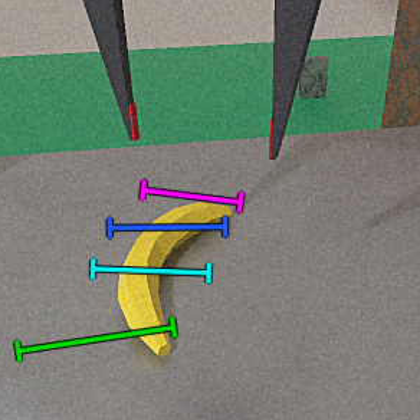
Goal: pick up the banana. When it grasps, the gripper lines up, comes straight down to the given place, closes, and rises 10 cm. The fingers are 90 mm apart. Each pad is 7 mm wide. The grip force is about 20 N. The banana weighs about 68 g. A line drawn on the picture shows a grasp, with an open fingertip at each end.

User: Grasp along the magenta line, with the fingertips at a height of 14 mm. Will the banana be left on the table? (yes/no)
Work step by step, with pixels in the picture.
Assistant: Open fingertips: [143, 190] and [240, 202]
Way in: clear.
Between the pads: nothing. They close 3 mm short of it.
Answer: yes
